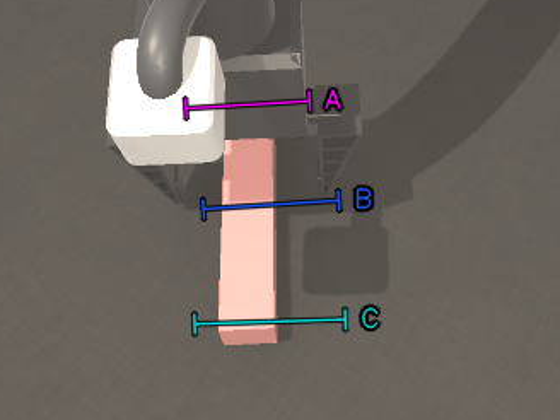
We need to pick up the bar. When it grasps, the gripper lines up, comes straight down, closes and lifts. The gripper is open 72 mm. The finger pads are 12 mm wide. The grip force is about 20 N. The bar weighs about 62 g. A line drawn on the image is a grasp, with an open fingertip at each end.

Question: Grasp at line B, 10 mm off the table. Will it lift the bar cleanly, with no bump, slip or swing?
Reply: Yes.
